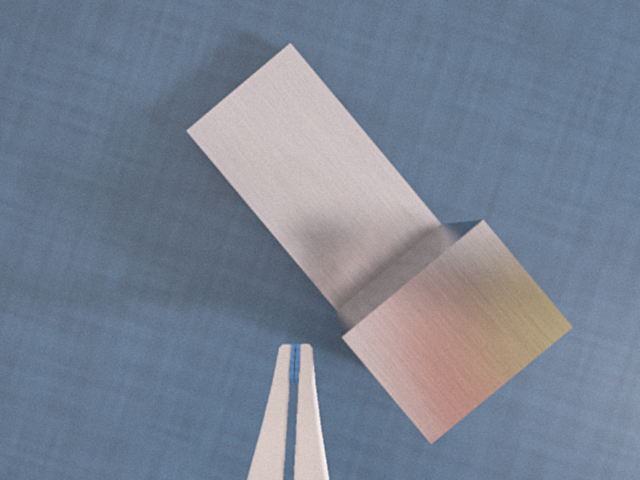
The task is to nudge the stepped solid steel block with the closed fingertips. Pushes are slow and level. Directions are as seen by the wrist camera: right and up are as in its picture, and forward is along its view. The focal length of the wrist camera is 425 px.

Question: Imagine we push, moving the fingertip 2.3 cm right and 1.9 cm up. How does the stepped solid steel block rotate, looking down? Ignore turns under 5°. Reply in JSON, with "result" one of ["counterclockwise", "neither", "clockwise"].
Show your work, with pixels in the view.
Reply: The push goes from (296, 347) to (359, 295).
In the view, it goes mostly right.
The center of mass is at (392, 268).
The push's line passes through the center of mass.
Pushing right, through the center of mass, slides it with almost no turn.
Answer: {"result": "neither"}

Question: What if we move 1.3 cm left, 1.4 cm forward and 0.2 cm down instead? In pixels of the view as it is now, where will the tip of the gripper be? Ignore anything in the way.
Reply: (266, 343)

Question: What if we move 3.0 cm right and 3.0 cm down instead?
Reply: (376, 428)
